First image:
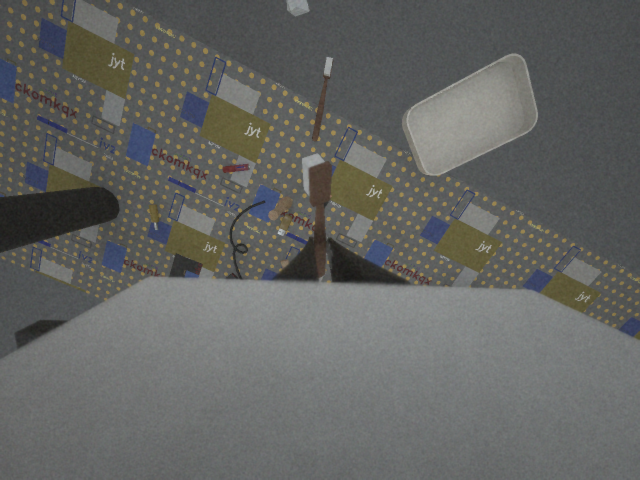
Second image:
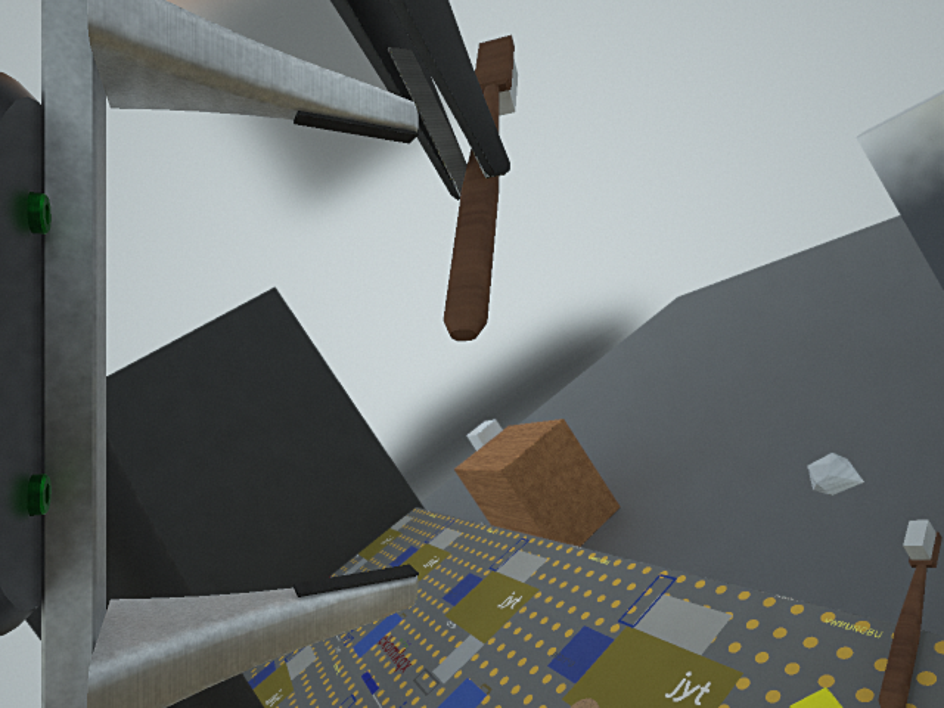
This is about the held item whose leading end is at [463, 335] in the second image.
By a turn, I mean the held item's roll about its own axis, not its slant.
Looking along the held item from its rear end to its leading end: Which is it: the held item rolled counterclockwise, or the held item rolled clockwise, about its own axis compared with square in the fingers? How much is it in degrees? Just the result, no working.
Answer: 29° counterclockwise
